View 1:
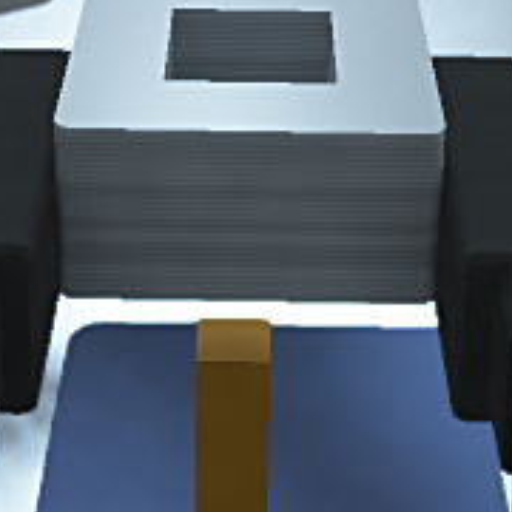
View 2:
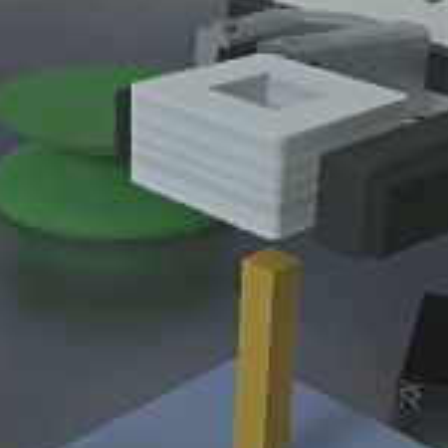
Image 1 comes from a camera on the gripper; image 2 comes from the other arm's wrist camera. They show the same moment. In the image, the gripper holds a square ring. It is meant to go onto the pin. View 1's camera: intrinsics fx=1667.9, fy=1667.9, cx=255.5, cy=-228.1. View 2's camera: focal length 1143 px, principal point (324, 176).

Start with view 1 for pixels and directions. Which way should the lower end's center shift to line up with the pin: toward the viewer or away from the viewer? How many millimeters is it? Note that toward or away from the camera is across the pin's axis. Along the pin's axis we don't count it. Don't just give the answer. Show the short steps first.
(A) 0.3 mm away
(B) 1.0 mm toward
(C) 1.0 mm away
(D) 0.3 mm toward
View 1: lower end at (248, 204), pin at (233, 339)
View 2: lower end at (266, 184), pin at (272, 260)
Let g be the gap along the axis, d the offset away from view 1's camera, and s the offset to the right in view 1
s ≈ 1.1 mm
In view 1 it looks 10.7 mm out along the axis: 0.82 g + 0.57 d = 10.7
In view 2 it looks 11.1 mm out along the axis: 0.9 g - 0.33 d + 0.28 s = 11.1
Solving: g = 12.4 mm, d = 1.0 mm
Answer: B
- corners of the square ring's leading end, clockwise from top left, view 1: (93, 118), (406, 123), (437, 308), (55, 301)
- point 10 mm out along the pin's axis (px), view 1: (235, 235)
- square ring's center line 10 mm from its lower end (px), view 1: (250, 96)
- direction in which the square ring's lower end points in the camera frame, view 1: [-0.02, 0.96, 0.28]
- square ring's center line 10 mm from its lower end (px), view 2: (270, 121)
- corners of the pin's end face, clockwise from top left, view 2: (242, 259), (270, 247), (301, 260), (273, 273)
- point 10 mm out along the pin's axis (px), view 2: (275, 199)
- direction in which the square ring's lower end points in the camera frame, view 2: [-0.07, 0.93, 0.36]
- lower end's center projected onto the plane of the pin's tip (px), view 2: (262, 259)
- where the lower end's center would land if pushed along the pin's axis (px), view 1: (246, 332)
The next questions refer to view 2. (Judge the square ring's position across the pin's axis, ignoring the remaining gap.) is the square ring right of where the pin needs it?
no
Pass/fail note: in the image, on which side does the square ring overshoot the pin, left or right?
Left
